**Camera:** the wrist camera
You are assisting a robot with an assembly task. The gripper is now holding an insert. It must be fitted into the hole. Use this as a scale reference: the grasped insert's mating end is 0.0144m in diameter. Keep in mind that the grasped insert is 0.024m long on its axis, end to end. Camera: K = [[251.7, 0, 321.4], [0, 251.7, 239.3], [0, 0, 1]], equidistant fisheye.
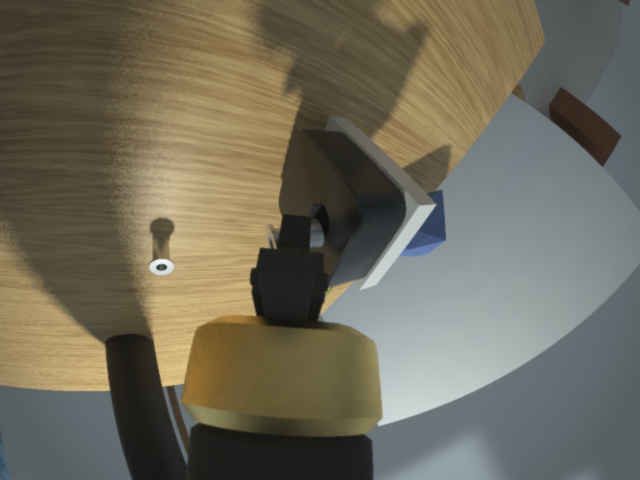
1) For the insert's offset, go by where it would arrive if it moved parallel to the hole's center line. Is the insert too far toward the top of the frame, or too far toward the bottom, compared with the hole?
Too far toward the bottom
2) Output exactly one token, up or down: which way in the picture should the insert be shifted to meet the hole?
up
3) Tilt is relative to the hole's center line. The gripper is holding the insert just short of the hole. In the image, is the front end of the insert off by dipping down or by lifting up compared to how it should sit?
up
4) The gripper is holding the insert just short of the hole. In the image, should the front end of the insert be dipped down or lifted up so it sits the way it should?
down
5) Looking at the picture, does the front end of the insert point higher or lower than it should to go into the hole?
higher
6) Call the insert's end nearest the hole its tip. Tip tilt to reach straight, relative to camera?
6.1° away from the camera.
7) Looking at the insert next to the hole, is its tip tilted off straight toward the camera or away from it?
Its tip is tilted off toward the camera.
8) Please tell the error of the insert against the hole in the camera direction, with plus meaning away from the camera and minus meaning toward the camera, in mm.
-3 mm
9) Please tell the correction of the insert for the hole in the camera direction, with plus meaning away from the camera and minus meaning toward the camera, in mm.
+3 mm
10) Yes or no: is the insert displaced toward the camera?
Yes
